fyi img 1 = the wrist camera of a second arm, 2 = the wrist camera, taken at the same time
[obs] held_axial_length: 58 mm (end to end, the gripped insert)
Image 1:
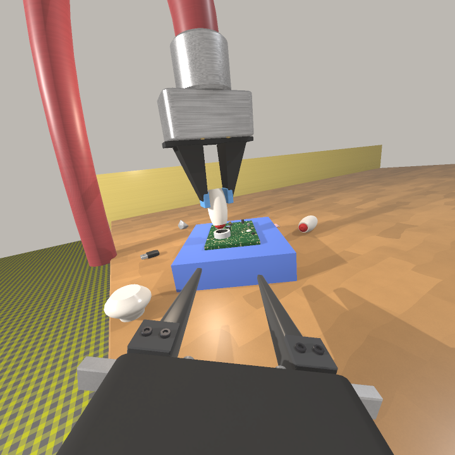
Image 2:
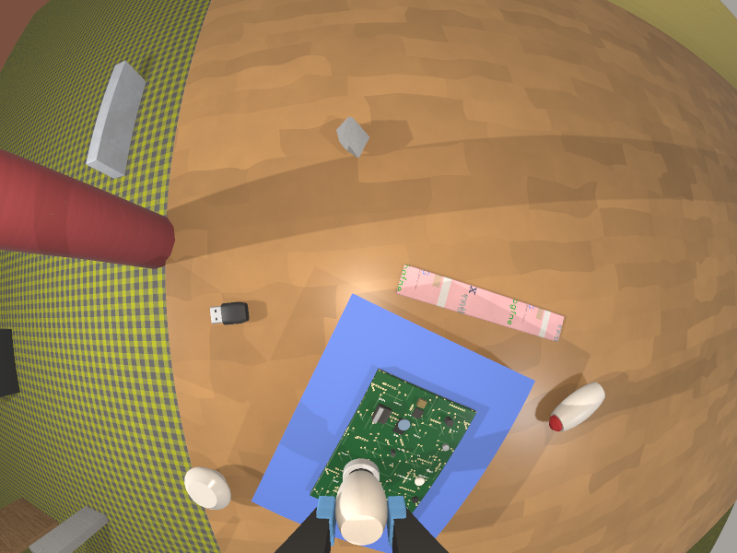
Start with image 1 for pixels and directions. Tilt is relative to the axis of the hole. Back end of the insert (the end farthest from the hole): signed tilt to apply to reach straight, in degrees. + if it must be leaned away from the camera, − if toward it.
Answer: -5°
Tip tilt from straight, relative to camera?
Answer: 5° toward the camera.
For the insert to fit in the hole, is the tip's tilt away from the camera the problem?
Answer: No
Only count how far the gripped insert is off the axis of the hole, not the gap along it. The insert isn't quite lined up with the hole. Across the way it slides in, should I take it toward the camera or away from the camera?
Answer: toward
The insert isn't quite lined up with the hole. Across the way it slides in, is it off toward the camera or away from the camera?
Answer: away
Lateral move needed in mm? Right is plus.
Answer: 1.1 mm
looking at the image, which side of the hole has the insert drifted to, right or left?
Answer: left
